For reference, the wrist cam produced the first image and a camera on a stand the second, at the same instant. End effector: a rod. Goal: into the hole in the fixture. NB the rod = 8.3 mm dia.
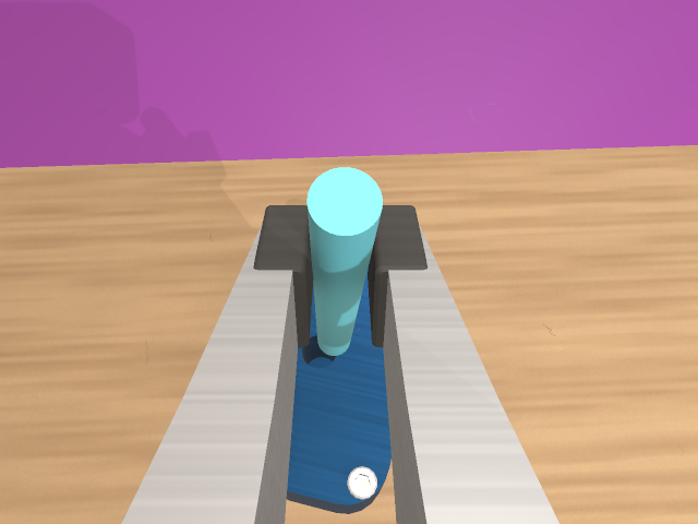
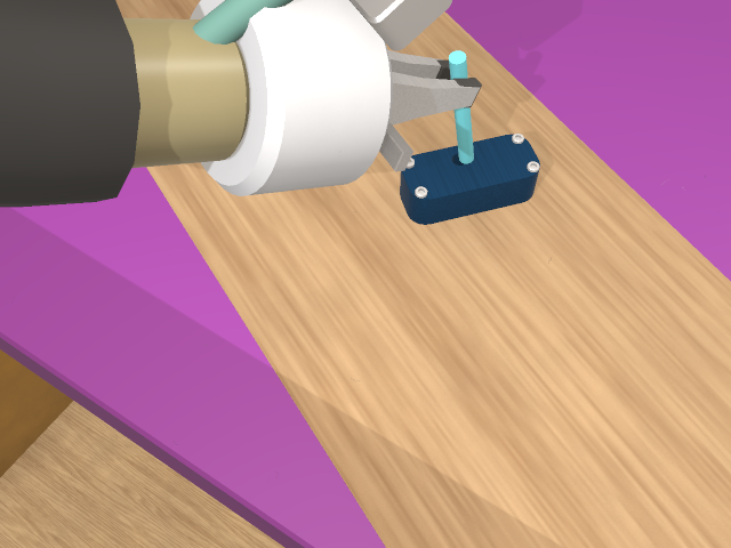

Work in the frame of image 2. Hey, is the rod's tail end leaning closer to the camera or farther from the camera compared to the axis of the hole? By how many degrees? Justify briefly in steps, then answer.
If it were straight, the rod would be seen about 43° from end-on
It's seen about 36° from end-on
Its tail end leans 43 - 36 = 7° closer to the camera, so its leading end points farther from the camera
=> 7 degrees closer
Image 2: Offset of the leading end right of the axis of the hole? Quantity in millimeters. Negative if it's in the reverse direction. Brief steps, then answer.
Leading end at [466, 157], hole at [459, 159]
Gap along the axis ≈ 4.2 mm
Pushed straight in, it lands at [465, 162]
Its miss has a component of 6.6 px right
Scale that way ≈ 1.8 px/mm
Offset = 6.6 / 1.8 = 3.7 mm
=> 3.7
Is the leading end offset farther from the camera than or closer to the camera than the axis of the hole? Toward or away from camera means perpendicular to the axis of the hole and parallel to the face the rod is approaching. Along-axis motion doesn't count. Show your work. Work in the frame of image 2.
Image 2: leading end at [466, 157], hole at [459, 159]
Image 1: leading end at [334, 339], hole at [319, 351]
Let g be the gap along the axis, d the offset away from image 2's camera, and s the offset to the right in image 2
s ≈ 3.7 mm
In image 2 it looks 1.4 mm out along the axis: 0.68 g + 0.73 d = 1.4
In image 1 it looks 4.0 mm across the axis (right is positive): -0.7 d + 0.71 s = 4.0
Solving: g = 4.2 mm, d = -2.0 mm
=> closer
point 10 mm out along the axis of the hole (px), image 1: [317, 336]
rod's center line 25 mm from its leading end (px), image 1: [335, 316]
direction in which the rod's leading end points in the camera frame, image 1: [-0.03, 0.33, 0.94]
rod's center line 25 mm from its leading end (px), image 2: [464, 130]
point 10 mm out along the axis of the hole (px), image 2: [461, 147]
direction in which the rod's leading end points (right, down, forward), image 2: [0.16, 0.46, 0.87]
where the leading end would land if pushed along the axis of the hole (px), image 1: [334, 345]
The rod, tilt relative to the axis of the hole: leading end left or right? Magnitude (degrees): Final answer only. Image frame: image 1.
1 degree left
